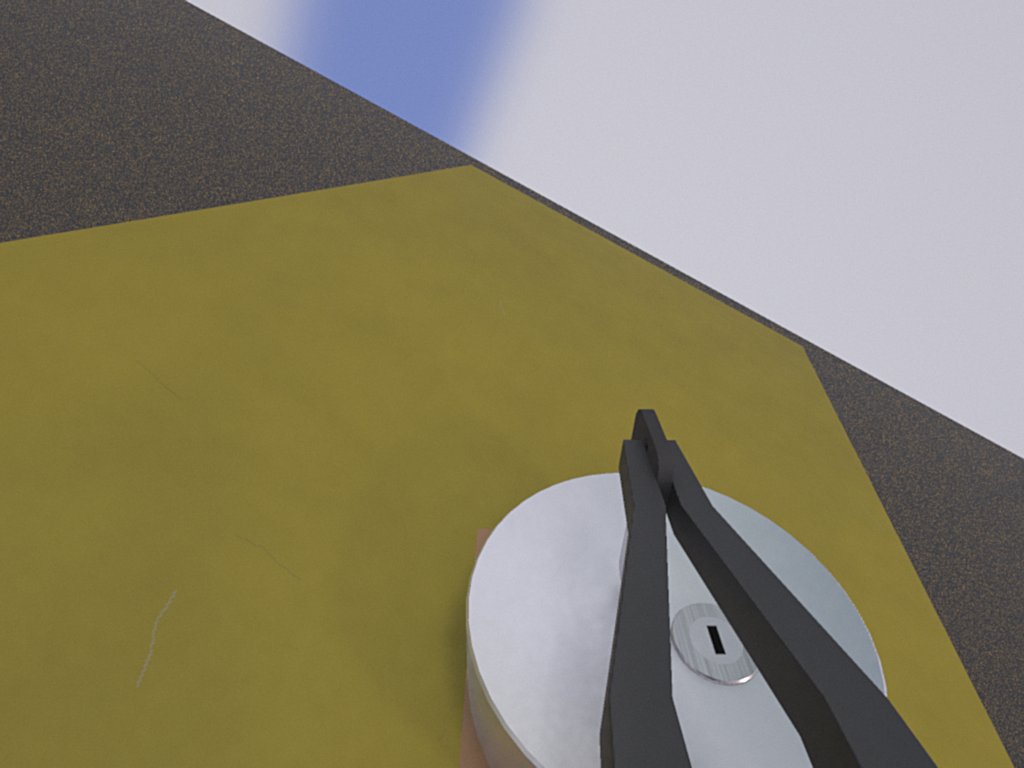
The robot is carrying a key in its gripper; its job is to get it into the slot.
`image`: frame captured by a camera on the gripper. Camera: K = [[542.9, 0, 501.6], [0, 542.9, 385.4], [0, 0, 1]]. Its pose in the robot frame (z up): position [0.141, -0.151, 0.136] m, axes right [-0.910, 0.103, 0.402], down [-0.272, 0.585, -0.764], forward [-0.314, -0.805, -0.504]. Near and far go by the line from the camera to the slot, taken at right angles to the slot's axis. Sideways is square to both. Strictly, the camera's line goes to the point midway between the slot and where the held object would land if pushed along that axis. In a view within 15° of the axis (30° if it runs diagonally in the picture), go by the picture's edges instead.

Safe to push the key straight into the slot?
Not yet. Shift the key 28.4 mm right and 5.5 mm towards the camera. Then guide it straight in.
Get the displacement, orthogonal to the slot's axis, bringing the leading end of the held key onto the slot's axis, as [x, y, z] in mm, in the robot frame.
[-18.7, 20.2, 8.9]
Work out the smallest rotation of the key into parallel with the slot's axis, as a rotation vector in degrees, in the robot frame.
[0, 0, 0]
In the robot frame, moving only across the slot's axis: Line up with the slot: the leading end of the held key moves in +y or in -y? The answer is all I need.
+y
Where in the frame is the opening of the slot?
(715, 639)
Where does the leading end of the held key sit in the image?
(624, 578)
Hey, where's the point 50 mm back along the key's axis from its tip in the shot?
(651, 451)
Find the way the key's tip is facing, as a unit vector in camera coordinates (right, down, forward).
[-0.02, 0.84, 0.54]
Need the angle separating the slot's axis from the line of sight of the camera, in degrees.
37.6 degrees
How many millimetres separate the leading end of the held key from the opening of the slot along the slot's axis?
2.7 mm
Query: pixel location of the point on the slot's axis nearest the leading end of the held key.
(718, 633)
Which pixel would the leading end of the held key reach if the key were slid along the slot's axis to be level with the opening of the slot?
(622, 584)
